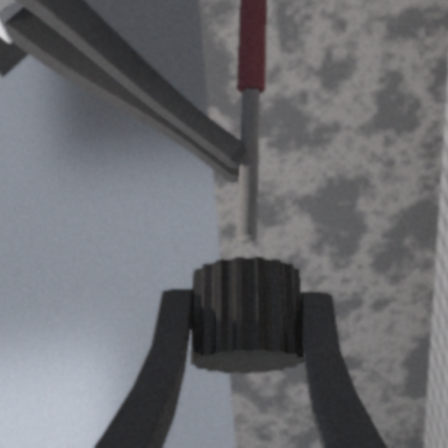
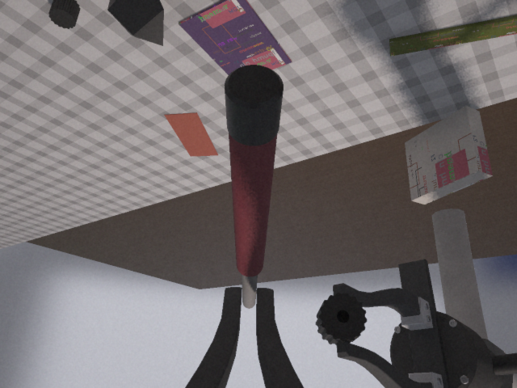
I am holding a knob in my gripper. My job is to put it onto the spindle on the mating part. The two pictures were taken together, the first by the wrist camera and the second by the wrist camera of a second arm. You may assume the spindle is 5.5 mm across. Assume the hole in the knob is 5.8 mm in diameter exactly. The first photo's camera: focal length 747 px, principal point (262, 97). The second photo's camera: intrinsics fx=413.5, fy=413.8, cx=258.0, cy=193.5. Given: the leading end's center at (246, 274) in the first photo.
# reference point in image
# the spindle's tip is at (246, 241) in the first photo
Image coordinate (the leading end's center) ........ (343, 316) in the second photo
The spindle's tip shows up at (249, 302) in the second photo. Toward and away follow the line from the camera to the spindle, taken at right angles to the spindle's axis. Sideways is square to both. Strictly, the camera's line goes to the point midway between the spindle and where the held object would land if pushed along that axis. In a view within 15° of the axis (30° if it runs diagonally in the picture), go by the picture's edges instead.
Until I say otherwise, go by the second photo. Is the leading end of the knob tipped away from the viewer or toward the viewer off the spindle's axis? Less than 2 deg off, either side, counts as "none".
Toward

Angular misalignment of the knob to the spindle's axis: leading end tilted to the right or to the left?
Left

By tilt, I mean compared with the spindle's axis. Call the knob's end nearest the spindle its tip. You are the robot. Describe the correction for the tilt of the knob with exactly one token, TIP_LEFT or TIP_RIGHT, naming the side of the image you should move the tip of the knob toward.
TIP_RIGHT
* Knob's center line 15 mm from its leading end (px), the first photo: (247, 349)
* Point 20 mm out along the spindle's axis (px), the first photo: (244, 317)
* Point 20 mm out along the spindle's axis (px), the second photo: (248, 314)
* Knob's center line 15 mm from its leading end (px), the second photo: (338, 322)
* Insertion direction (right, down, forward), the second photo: [0.03, -0.49, -0.87]
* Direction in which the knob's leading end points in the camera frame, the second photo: [-0.03, -0.46, -0.89]
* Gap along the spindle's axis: 20.4 mm
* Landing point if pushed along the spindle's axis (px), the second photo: (352, 305)
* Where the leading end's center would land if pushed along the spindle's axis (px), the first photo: (248, 182)
